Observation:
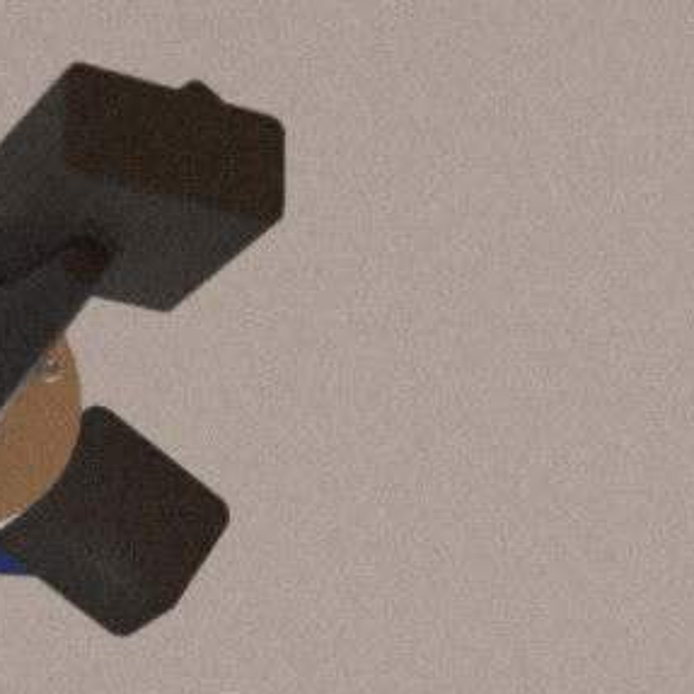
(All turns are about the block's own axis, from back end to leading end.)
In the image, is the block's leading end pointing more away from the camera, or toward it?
toward
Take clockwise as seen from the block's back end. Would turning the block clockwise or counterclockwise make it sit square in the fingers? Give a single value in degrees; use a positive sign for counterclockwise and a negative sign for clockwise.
29.7
